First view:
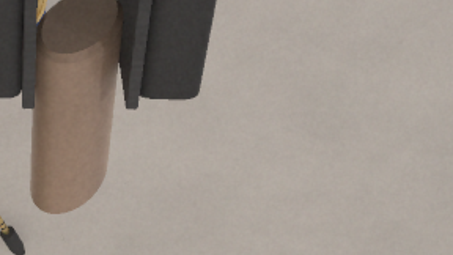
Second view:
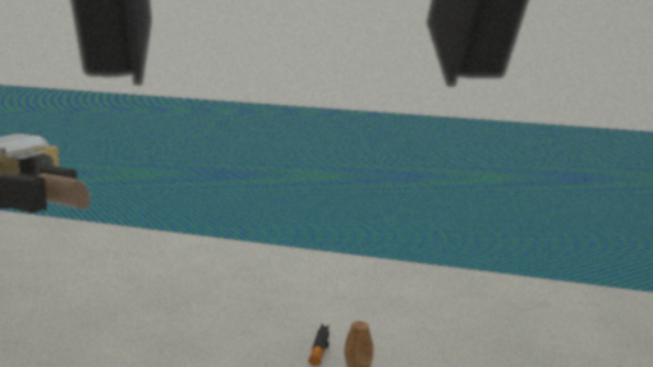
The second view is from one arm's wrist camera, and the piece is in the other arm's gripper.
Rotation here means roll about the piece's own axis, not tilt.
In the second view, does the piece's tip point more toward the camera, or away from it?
toward
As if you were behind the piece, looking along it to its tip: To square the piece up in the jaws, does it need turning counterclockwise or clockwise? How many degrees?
27° counterclockwise
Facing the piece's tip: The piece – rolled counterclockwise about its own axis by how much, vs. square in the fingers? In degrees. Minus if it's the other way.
27
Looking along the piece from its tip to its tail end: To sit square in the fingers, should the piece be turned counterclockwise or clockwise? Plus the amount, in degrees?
27° clockwise
